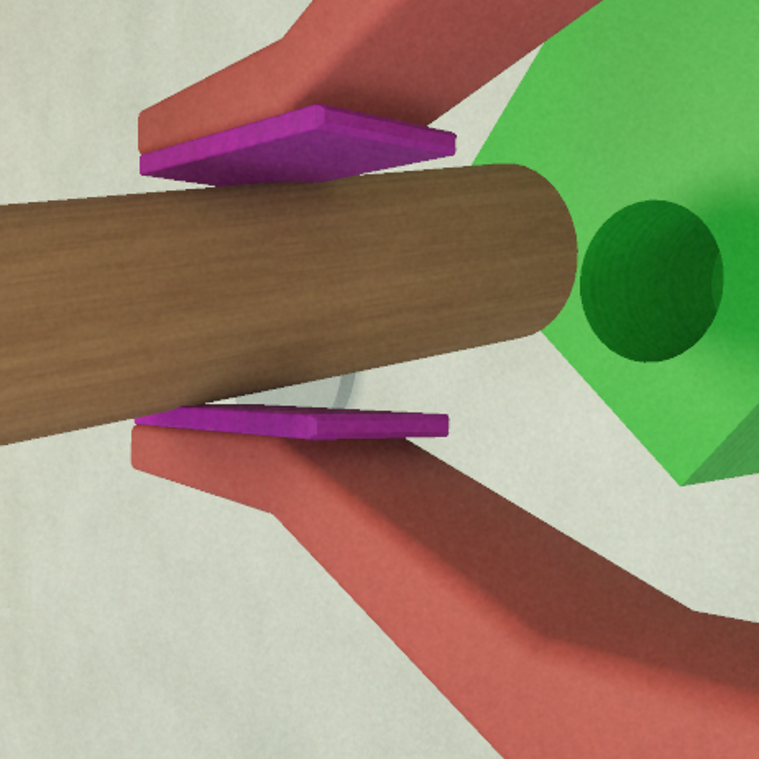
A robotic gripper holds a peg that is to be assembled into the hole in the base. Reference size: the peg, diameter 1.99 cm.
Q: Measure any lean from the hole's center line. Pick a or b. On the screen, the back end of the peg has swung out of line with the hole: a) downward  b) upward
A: a
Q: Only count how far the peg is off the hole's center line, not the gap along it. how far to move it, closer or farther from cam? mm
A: closer, 1.4 mm
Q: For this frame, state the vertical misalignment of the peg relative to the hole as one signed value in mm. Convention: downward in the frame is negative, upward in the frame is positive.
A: +3.4 mm
